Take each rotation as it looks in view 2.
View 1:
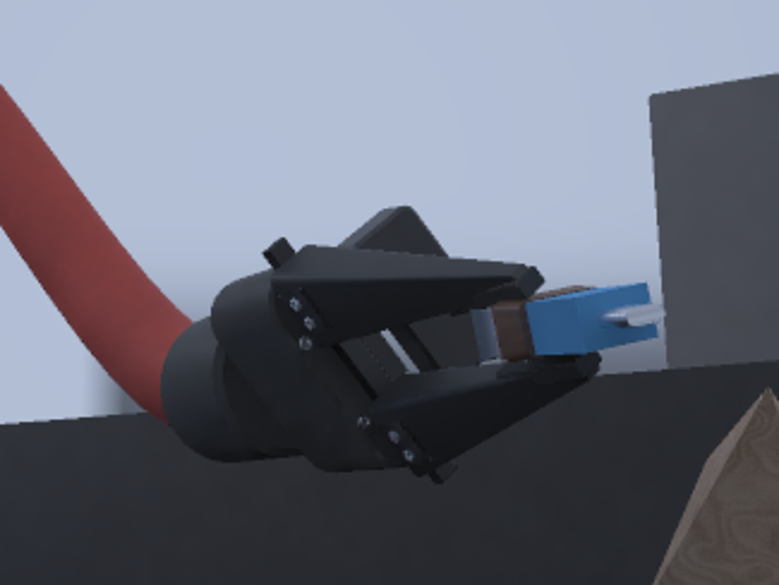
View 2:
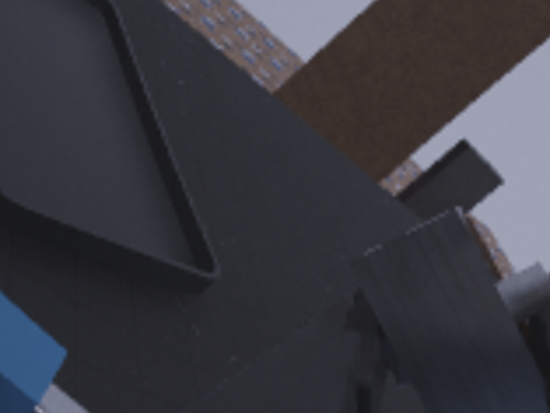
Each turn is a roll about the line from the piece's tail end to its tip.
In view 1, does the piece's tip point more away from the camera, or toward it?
toward
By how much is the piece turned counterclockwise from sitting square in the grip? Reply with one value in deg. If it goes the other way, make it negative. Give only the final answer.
27.2
